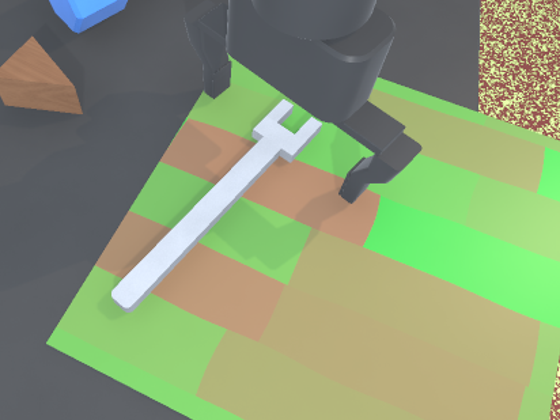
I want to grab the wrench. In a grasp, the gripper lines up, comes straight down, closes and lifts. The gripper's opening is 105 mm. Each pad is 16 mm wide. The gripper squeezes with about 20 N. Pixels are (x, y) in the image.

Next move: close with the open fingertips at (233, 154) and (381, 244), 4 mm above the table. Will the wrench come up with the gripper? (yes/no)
yes
